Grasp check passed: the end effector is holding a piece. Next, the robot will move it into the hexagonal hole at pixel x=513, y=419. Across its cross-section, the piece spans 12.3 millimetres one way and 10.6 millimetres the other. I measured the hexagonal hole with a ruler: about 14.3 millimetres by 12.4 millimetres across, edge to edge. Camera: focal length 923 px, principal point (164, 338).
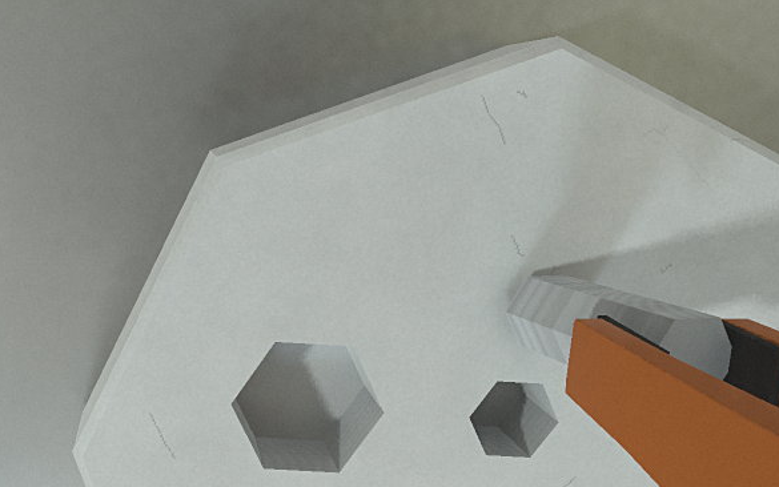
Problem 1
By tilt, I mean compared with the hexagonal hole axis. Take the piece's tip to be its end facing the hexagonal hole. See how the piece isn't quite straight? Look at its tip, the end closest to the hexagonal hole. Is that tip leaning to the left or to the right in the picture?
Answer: Left

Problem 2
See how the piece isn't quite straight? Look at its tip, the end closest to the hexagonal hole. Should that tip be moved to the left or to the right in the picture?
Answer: Right

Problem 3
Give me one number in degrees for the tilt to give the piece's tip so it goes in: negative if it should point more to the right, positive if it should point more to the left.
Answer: -11°

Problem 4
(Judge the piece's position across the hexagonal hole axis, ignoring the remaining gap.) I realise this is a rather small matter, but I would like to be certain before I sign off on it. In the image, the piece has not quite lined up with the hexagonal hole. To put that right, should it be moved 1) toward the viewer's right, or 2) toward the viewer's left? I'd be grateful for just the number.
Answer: 2

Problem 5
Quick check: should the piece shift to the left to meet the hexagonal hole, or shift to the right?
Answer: It should shift to the left.

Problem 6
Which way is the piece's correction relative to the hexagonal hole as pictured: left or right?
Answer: Left

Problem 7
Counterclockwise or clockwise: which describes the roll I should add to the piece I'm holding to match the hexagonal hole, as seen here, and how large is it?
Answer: Clockwise, 3°.

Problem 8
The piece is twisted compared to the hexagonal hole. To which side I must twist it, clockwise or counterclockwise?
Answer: Clockwise

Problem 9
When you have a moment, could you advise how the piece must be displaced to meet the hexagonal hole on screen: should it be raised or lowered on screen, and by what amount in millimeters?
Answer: Lowered, 18.0 mm

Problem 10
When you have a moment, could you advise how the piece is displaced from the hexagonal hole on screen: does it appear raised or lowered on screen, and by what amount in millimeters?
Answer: Raised, 18.0 mm

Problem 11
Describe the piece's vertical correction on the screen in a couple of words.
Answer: Move it down
